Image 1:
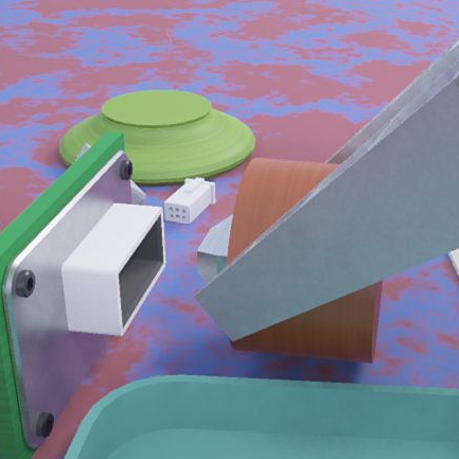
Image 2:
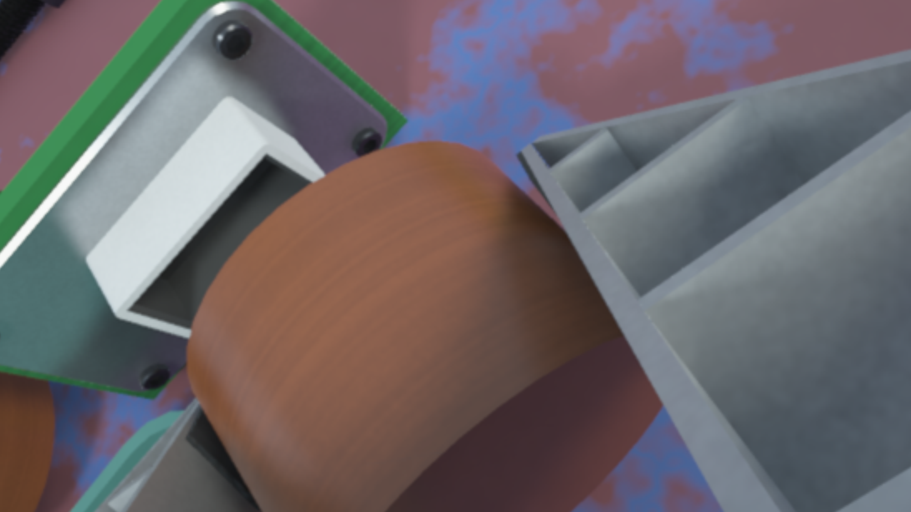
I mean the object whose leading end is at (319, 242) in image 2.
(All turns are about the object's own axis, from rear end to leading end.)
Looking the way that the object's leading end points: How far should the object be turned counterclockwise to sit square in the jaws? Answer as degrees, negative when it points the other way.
0
